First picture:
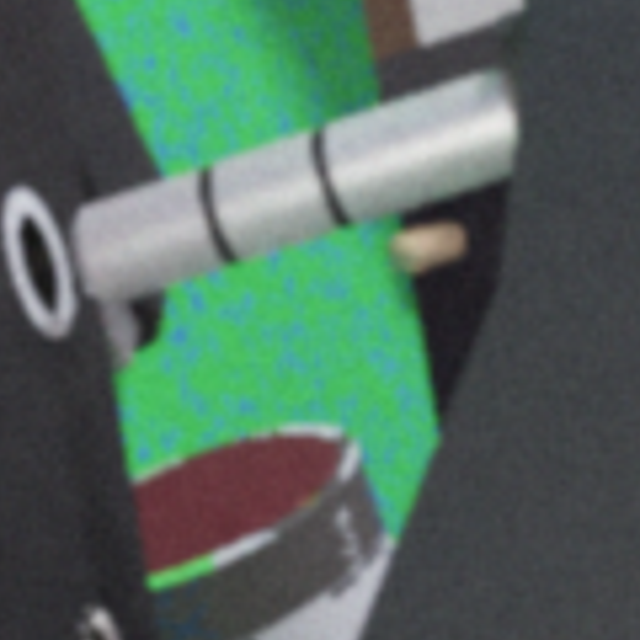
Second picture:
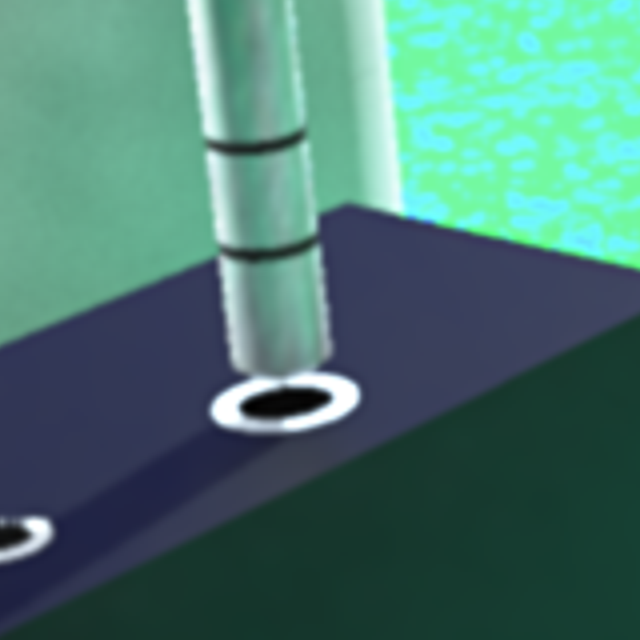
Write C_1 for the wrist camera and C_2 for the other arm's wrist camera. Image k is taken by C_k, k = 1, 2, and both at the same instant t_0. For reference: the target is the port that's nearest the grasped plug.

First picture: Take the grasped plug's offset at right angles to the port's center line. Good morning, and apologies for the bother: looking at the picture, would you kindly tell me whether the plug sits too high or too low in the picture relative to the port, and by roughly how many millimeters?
Too low, by 1 mm
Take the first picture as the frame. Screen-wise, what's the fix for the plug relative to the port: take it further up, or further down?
Take it further up on the screen.
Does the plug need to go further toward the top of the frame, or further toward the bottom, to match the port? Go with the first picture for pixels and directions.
Further toward the top
